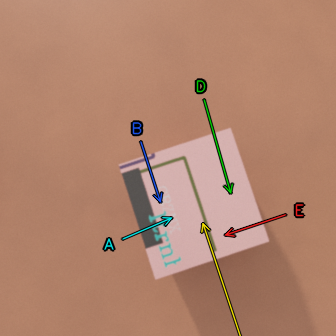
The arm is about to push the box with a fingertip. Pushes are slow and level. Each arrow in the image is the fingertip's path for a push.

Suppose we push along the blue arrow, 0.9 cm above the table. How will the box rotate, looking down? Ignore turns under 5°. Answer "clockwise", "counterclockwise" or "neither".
counterclockwise
